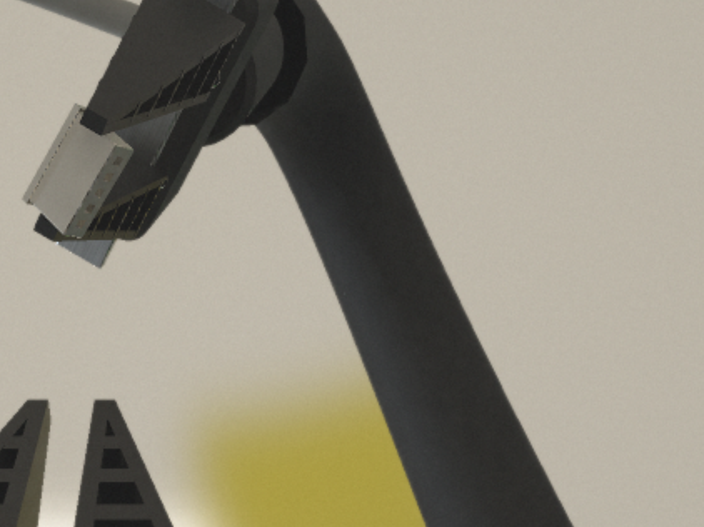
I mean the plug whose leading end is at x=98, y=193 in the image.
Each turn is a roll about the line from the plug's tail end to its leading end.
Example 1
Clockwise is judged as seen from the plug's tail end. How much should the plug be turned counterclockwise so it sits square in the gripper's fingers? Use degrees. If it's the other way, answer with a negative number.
-10.1

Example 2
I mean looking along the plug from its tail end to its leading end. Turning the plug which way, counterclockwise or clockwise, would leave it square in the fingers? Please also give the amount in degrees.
10.1° clockwise

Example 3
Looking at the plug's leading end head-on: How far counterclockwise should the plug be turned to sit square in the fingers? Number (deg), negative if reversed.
+10.1

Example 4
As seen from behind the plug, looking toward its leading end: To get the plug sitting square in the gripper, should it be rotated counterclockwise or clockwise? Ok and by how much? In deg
10.1° clockwise

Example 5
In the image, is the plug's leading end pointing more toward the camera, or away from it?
toward
